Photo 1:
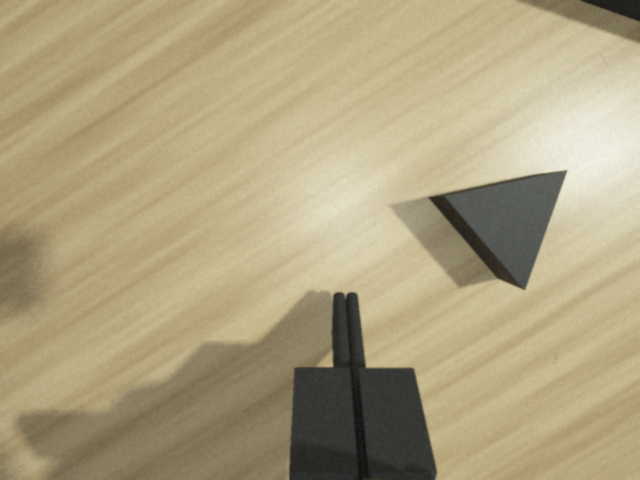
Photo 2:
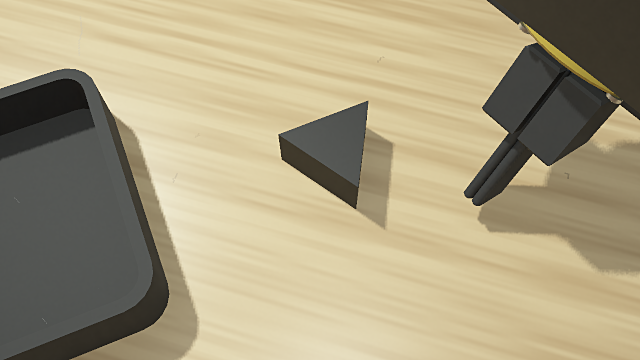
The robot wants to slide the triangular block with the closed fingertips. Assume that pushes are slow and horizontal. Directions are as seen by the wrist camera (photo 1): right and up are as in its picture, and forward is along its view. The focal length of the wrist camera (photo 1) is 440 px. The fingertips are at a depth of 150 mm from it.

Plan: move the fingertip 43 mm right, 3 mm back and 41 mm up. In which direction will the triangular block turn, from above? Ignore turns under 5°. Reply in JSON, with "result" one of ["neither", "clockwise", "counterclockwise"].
{"result": "clockwise"}
